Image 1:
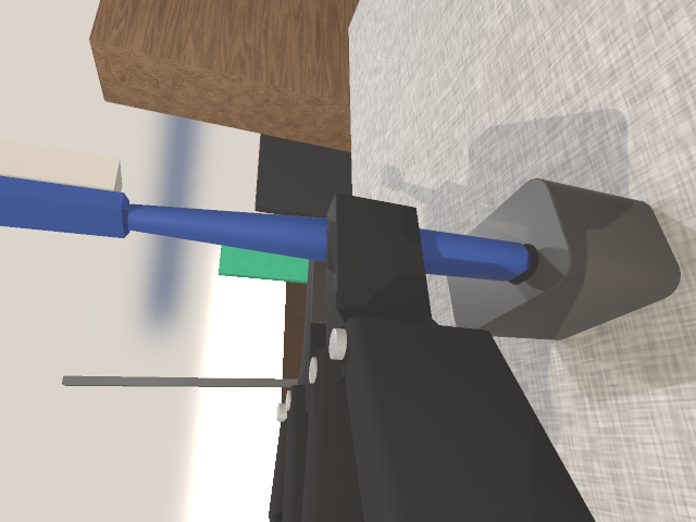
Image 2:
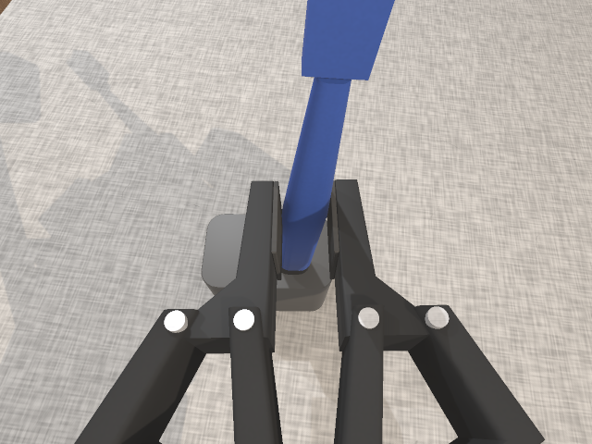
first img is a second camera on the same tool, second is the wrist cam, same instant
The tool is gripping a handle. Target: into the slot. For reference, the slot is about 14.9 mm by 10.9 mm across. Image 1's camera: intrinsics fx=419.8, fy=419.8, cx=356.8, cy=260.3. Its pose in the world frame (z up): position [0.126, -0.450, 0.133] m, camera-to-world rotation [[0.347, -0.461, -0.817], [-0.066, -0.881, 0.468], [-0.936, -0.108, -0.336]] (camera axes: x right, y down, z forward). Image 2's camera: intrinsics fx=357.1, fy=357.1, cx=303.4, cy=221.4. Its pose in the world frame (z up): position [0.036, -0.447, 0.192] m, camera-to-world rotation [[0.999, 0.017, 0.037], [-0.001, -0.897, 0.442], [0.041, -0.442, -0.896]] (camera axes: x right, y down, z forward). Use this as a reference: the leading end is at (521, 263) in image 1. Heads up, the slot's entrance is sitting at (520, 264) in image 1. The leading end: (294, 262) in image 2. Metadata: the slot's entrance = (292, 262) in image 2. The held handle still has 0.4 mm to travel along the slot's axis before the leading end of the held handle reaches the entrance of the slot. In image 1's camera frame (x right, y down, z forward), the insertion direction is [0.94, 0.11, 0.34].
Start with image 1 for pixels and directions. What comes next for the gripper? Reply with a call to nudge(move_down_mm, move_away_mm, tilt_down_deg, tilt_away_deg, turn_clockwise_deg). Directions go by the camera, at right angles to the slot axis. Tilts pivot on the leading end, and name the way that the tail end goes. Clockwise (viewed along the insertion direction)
nudge(0.3, 0.4, -1, 4, 1)
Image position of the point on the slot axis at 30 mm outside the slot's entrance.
(435, 253)
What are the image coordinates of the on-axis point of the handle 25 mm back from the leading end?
(453, 255)
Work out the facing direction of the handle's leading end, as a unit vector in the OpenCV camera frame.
[0.91, 0.09, 0.39]
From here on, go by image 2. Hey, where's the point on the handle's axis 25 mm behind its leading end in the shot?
(298, 242)
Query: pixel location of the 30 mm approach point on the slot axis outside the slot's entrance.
(294, 234)
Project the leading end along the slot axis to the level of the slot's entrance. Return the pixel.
(294, 262)
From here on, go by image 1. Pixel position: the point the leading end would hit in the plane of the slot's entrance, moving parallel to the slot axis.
(522, 263)
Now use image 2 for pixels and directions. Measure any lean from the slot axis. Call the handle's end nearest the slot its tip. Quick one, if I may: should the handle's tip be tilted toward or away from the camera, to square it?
Toward
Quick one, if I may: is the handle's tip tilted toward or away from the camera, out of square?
Away
